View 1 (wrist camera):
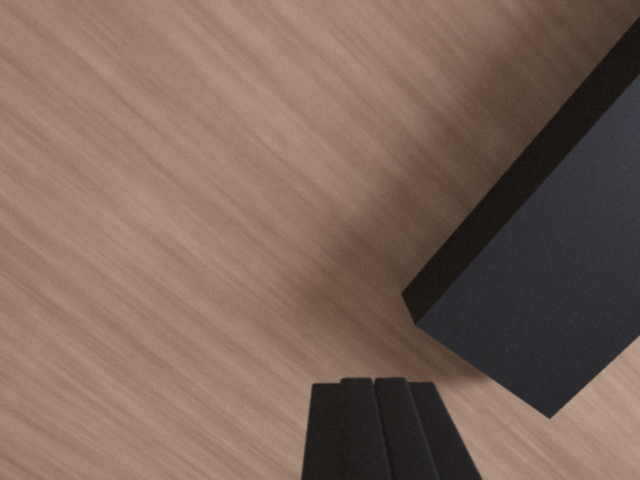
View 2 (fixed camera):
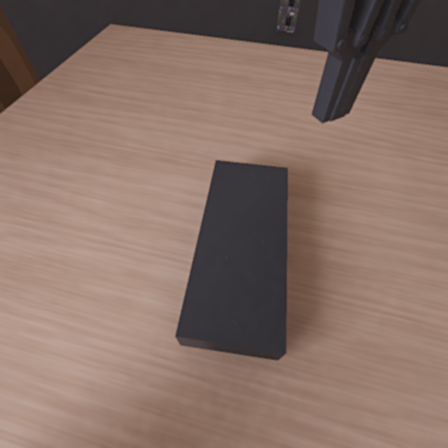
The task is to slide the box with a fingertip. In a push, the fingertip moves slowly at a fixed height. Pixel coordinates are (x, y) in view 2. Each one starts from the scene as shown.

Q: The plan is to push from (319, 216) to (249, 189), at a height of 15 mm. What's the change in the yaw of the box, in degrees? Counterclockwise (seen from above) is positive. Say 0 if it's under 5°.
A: 29

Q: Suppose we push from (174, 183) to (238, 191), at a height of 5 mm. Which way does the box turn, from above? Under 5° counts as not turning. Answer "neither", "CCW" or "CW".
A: CW

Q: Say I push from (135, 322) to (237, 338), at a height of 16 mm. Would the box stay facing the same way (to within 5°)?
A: No

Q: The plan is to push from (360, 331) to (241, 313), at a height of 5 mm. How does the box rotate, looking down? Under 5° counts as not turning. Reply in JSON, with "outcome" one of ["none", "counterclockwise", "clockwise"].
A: {"outcome": "clockwise"}

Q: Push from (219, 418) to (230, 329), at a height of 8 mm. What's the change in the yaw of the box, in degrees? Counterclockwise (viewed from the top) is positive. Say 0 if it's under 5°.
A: 0

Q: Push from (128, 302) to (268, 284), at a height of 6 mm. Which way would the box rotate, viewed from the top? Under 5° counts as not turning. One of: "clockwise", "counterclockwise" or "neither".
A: counterclockwise

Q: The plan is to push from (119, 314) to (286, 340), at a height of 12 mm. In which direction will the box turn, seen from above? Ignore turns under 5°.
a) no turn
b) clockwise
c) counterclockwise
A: c

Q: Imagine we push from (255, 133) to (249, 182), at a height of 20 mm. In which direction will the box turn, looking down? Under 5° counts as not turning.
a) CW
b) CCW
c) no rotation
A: c

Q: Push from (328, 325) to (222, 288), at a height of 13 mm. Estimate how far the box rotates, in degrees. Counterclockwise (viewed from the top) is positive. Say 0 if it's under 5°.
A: -32

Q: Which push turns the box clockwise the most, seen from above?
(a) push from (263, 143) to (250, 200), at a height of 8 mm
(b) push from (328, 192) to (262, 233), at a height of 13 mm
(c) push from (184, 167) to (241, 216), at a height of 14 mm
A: (c)
